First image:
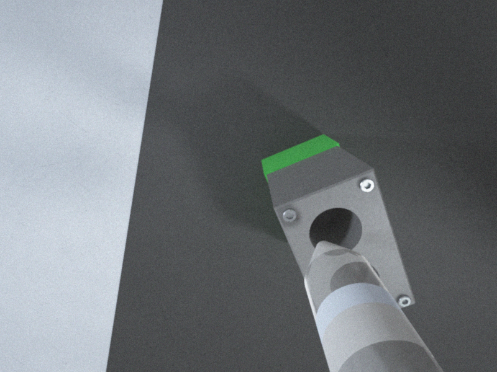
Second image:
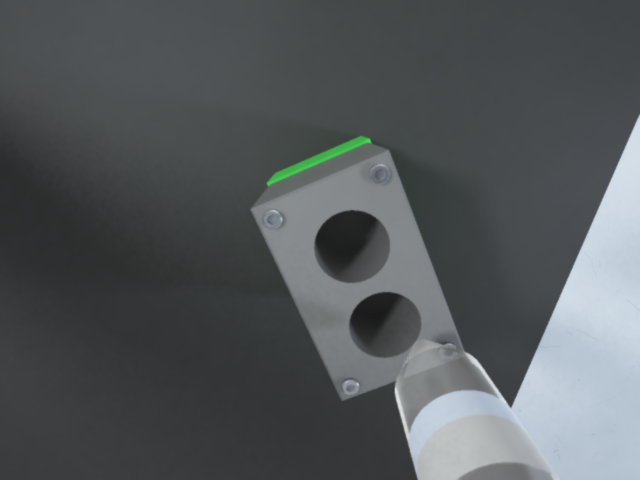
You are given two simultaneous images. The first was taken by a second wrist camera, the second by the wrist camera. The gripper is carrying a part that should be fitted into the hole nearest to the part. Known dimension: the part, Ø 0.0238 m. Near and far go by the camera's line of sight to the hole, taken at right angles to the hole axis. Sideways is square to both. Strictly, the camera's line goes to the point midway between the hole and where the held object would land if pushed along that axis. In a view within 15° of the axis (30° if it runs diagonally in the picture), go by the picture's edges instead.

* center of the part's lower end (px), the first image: [323, 247]
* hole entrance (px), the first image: [335, 232]
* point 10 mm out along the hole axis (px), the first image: [342, 242]
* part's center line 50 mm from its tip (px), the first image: [369, 344]
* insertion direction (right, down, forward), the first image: [-0.02, -0.30, 0.95]
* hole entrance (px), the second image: [385, 325]
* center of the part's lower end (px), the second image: [422, 348]
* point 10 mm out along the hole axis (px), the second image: [389, 340]
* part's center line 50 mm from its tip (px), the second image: [480, 475]
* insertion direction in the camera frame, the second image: [0.00, -0.26, 0.97]
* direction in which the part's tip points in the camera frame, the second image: [0.01, -0.23, 0.97]
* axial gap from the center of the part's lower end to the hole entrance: 14.4 mm
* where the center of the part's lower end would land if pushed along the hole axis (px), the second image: [412, 326]
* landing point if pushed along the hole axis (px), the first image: [315, 231]
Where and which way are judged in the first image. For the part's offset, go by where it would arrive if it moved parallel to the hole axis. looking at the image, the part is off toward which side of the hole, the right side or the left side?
the left side
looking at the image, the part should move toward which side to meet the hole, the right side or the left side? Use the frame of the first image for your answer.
the right side
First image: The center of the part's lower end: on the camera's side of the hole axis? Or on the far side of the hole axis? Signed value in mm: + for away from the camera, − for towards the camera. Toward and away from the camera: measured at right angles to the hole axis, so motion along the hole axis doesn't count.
-4.9
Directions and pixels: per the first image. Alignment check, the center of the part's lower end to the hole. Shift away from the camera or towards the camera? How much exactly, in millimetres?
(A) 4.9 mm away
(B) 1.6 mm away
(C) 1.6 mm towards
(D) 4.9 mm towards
A
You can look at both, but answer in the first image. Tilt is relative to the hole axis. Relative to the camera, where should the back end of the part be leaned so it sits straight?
Toward the camera
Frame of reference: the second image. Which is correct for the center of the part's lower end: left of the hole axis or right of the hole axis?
right
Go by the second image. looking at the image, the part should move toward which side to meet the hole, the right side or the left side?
the left side
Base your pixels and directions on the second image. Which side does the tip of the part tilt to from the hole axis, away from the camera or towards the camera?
away
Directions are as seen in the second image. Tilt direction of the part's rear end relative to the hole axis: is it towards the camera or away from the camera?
towards
